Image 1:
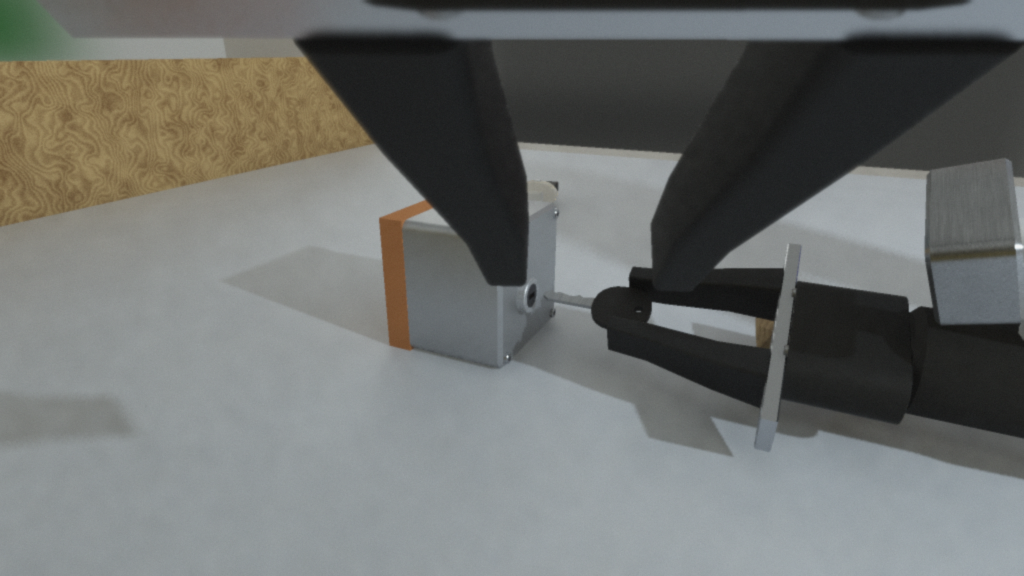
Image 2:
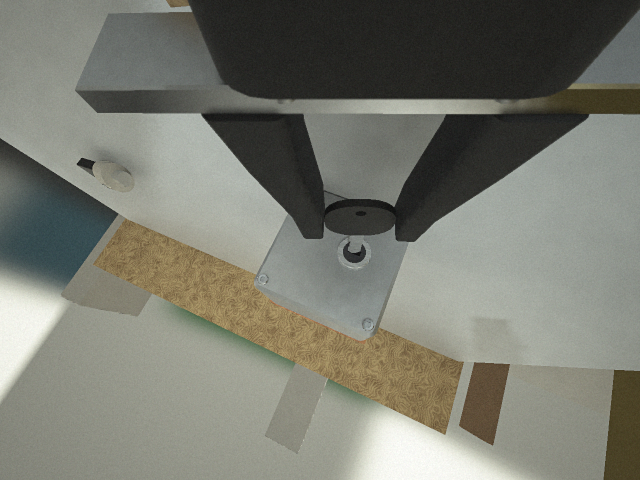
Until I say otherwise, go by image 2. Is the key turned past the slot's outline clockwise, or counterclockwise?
counterclockwise
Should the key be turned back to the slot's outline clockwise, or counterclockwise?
clockwise
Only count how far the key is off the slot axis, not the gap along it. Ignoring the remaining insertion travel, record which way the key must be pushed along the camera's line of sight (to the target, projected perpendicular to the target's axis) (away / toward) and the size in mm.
Away, 1.8 mm
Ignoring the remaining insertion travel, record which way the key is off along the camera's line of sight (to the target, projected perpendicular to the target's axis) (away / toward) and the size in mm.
Toward, 1.8 mm
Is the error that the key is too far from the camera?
No
